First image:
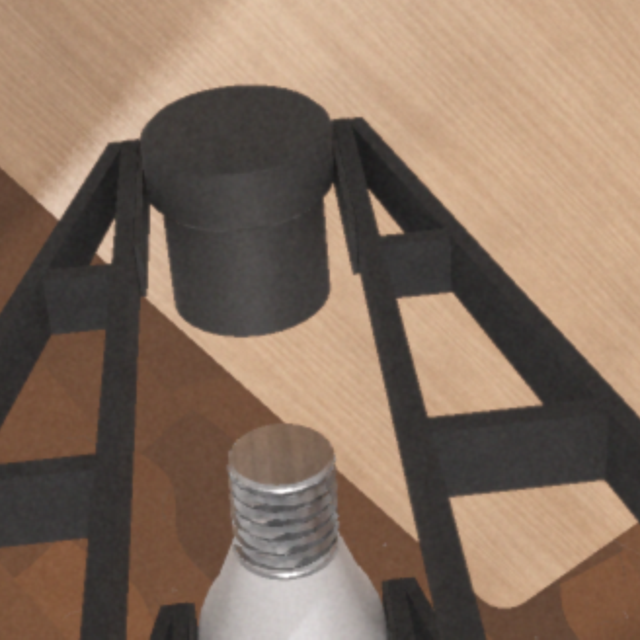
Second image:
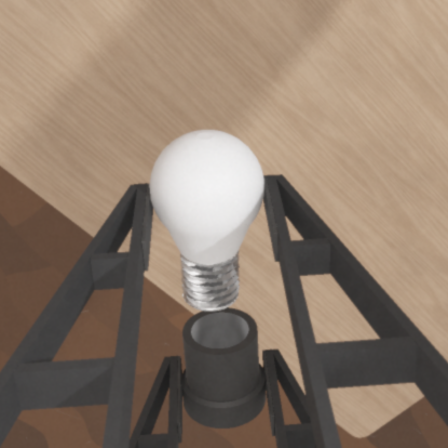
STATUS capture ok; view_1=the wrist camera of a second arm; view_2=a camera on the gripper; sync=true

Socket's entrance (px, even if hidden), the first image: [252, 291]
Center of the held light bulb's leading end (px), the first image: [280, 453]
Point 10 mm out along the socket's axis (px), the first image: [259, 356]
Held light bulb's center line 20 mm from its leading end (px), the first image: [288, 579]
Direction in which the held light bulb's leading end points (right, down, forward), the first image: [-0.05, -0.92, -0.38]
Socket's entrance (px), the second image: [219, 329]
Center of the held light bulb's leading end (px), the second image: [211, 294]
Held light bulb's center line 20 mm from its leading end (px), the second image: [208, 224]
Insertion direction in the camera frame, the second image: [0.05, 0.91, 0.42]
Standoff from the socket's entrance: 18.1 mm
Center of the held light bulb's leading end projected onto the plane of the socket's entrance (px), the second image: [215, 354]
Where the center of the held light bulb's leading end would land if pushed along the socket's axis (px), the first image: [269, 334]

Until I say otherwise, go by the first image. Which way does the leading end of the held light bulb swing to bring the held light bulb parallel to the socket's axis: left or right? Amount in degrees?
1.7° left

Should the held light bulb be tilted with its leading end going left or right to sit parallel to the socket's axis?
Left

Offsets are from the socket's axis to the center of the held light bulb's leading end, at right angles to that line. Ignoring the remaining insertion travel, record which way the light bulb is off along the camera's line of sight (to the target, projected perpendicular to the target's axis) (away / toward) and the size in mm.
Toward, 9.7 mm

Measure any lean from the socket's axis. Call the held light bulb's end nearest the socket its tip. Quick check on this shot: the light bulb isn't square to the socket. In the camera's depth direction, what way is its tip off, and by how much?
Away from the camera, 3.1°

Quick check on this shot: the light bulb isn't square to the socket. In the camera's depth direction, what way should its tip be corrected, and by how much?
Toward the camera, 3.1°

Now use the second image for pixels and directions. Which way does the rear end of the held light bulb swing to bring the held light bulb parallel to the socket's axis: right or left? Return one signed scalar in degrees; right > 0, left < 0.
-1.6

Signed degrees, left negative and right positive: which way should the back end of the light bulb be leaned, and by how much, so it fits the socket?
-1.6°
